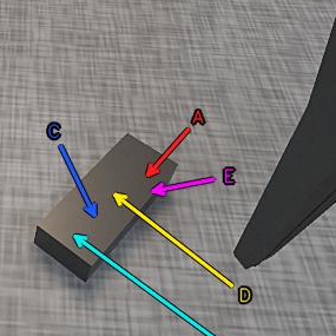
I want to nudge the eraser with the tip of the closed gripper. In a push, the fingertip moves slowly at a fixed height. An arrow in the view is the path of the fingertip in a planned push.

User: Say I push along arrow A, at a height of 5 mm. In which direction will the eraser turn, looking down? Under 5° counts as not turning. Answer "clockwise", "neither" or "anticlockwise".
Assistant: neither
